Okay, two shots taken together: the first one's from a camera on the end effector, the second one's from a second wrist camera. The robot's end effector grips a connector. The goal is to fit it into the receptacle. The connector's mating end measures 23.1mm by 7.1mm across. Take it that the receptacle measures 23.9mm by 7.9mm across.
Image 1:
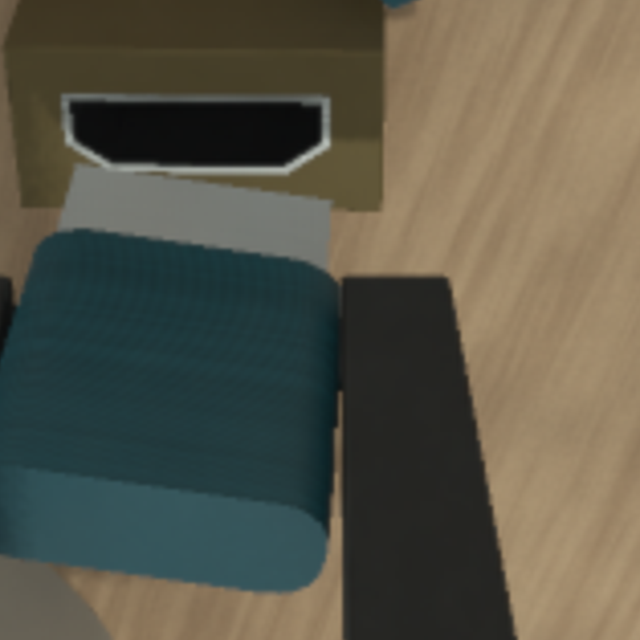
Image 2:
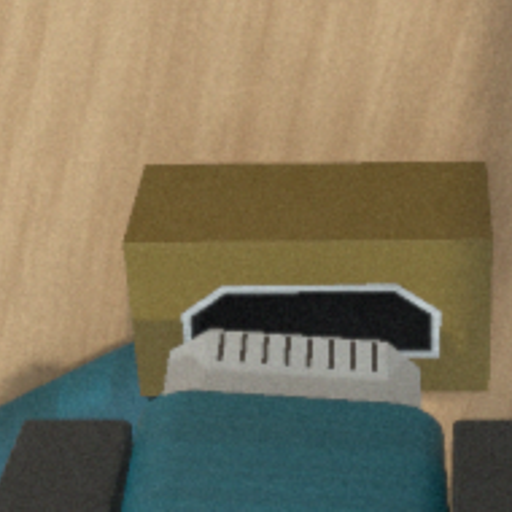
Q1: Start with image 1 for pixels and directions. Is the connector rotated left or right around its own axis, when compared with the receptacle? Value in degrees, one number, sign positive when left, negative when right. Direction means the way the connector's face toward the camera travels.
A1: -8
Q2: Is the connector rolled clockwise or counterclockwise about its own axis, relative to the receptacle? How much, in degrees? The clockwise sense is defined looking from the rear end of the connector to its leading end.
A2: 8 degrees clockwise
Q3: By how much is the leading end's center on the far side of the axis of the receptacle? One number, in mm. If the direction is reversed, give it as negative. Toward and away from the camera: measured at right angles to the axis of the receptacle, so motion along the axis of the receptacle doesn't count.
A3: +2
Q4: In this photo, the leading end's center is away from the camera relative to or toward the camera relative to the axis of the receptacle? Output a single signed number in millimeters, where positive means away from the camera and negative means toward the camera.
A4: +2
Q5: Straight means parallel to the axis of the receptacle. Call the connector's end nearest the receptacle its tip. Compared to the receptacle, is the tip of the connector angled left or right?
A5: Right.
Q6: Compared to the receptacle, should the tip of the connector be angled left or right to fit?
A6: Left.
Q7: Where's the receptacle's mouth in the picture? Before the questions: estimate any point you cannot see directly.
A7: [197, 134]
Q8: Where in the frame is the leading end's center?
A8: [200, 209]
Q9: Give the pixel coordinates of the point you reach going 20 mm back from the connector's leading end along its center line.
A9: [167, 401]
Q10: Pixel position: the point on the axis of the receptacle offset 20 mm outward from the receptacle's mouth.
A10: [174, 303]
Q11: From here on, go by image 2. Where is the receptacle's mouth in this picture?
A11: [311, 322]
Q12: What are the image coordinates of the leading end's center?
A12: [295, 363]
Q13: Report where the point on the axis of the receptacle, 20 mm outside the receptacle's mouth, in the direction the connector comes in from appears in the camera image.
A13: [296, 491]
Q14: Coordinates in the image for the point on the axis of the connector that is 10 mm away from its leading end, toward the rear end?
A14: [290, 449]
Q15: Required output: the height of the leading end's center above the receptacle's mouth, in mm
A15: 8
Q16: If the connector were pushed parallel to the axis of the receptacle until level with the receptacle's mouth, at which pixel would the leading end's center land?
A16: [301, 305]
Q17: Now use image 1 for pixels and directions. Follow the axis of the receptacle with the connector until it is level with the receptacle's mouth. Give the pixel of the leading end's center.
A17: [207, 151]
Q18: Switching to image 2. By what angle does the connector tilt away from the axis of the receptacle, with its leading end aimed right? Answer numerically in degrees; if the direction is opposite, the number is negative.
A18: -2
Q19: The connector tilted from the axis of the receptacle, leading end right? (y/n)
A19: No
